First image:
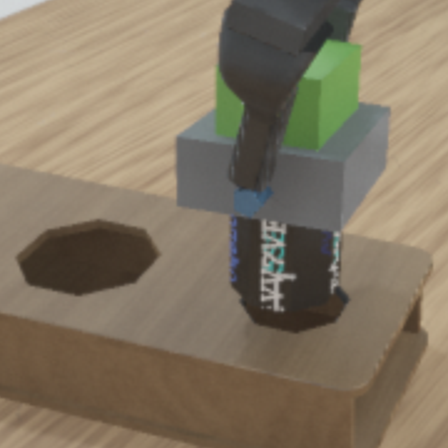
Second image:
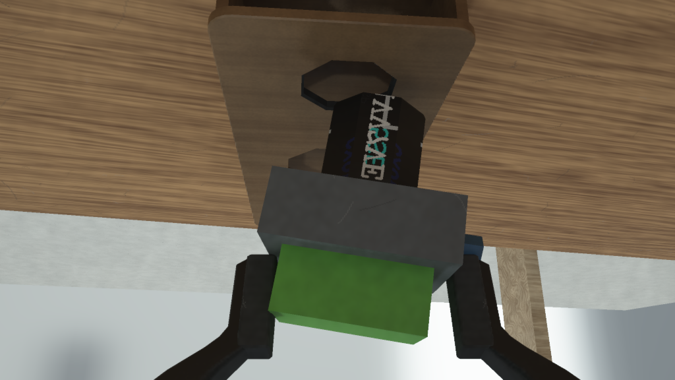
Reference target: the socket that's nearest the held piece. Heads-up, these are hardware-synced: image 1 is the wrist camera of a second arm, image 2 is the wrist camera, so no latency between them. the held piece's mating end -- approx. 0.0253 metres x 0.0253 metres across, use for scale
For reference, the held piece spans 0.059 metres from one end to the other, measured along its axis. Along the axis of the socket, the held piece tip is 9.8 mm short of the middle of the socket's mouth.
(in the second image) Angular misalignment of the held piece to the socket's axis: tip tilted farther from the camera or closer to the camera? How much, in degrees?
1° farther
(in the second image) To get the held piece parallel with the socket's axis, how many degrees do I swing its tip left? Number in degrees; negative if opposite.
+9
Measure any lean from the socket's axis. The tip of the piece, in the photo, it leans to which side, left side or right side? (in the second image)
right
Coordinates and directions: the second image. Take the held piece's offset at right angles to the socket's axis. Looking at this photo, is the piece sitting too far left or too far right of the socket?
It's sitting too far right.
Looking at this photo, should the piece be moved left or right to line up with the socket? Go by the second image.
It should be moved left.
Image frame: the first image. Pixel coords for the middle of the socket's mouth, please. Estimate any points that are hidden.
x=295, y=300
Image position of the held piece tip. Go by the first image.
x=285, y=288
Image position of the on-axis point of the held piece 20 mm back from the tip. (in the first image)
x=287, y=214
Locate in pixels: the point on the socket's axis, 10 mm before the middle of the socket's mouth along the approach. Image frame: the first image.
x=294, y=268
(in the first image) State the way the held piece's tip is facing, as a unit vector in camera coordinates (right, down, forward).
[-0.10, 0.88, 0.46]
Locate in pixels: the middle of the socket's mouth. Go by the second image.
x=347, y=88
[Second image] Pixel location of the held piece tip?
x=378, y=117
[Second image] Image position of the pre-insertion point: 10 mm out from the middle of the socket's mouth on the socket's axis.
x=347, y=118
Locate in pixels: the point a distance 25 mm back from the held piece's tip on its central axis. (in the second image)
x=366, y=198
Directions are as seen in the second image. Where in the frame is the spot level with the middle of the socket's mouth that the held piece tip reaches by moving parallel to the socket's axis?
x=377, y=87
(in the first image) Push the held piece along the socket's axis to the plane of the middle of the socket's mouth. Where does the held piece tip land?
x=286, y=319
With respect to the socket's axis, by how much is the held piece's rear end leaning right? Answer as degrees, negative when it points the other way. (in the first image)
+3
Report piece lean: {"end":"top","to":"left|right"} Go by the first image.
{"end":"top","to":"right"}
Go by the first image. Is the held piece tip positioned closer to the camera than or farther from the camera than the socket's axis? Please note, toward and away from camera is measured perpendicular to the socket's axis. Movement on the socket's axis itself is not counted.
closer
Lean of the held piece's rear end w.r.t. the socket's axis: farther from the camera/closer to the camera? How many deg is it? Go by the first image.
9° farther
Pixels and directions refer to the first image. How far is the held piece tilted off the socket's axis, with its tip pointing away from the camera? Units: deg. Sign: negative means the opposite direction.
-9
